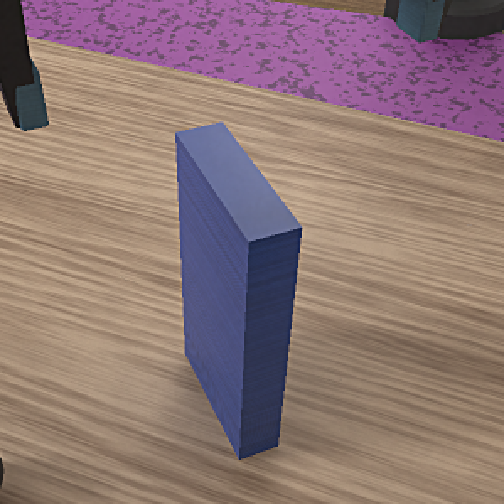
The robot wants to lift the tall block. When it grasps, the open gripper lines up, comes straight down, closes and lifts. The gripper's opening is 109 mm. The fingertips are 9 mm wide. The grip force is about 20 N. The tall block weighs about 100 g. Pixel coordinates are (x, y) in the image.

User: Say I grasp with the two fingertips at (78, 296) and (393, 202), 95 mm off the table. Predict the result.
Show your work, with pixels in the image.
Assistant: Way in: clear.
The fingers overlap it by 17 mm from their tips.
Width at the pads: 16 mm
Once gripped, the pads press on it head-on.
Weight: about 100 g
Center of mass: (231, 303), 13 mm horizontally from the middle of where it's gripped
The pads can hold that.
Answer: It's held firmly, and lifts cleanly.
